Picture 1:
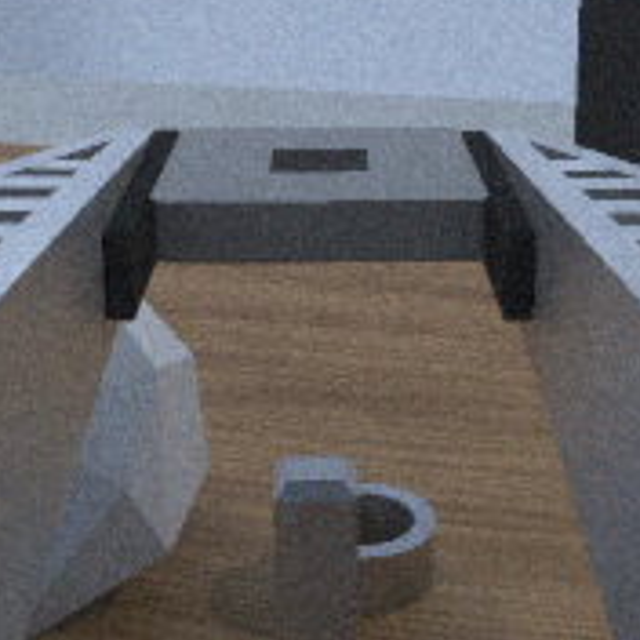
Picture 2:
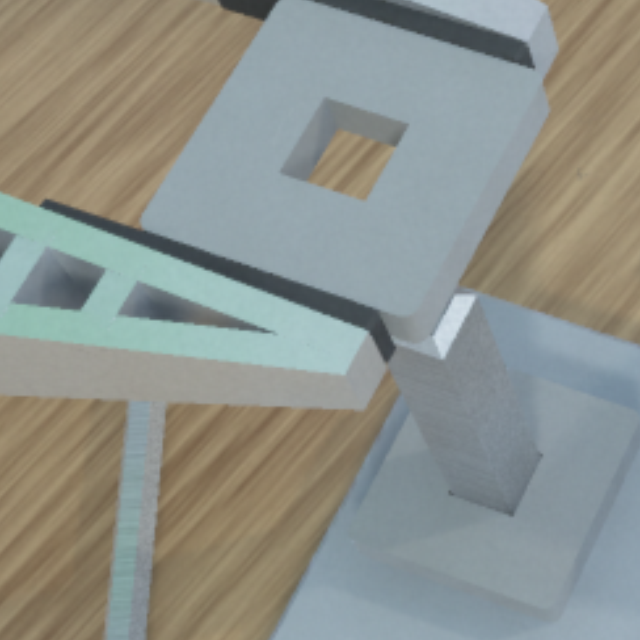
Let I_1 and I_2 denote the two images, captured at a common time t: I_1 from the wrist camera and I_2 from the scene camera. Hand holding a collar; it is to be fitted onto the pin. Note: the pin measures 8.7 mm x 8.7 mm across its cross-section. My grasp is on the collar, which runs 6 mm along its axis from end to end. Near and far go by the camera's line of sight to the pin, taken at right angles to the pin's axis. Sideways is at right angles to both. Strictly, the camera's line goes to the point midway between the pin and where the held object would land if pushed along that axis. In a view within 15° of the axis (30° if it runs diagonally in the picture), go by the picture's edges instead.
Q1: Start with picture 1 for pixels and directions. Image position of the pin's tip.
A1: [316, 467]
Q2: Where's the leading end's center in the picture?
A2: [319, 216]
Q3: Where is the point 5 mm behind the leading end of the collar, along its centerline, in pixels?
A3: [319, 166]
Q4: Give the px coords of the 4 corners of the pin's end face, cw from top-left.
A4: [290, 455], [342, 455], [343, 479], [289, 479]
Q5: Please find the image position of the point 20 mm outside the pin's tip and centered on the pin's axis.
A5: [315, 288]
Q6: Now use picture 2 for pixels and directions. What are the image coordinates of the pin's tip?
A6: [422, 308]
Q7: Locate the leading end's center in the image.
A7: [357, 179]
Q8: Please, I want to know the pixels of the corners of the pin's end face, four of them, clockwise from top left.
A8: [411, 280], [455, 295], [433, 336], [388, 321]
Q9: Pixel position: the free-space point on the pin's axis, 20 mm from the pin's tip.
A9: [381, 216]
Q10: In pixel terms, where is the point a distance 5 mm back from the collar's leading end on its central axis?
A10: [346, 152]
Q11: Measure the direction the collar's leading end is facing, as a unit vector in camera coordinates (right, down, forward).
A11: [0.02, 0.50, 0.87]
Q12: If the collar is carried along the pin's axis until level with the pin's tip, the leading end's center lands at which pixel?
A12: [416, 310]
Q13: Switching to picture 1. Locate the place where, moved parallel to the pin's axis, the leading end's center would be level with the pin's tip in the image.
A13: [320, 469]
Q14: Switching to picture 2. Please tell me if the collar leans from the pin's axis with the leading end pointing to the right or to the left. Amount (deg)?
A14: 0 deg
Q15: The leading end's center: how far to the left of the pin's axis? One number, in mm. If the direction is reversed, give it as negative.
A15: +1
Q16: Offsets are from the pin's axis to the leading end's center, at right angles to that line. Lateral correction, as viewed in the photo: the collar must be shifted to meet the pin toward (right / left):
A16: Right
